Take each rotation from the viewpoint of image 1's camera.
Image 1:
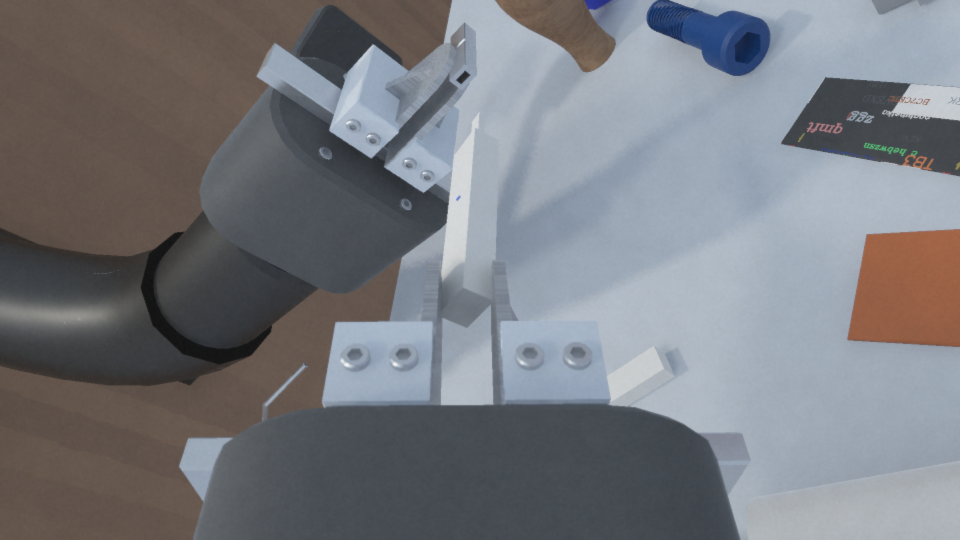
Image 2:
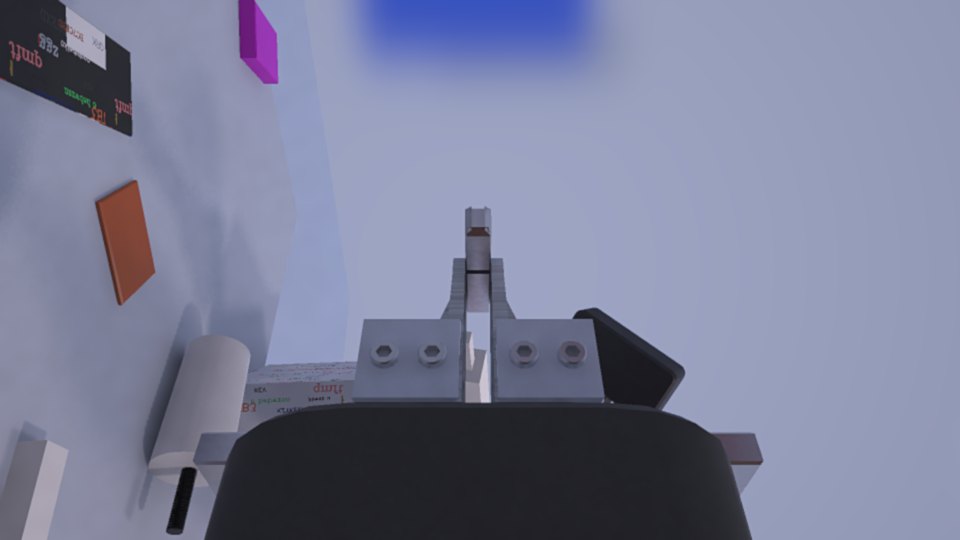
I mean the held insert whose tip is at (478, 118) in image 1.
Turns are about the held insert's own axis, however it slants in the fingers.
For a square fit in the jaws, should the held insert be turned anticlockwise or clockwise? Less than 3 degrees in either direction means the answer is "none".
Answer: anticlockwise
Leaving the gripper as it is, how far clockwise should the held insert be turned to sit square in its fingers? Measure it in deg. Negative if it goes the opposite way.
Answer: -31
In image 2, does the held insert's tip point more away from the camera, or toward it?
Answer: toward
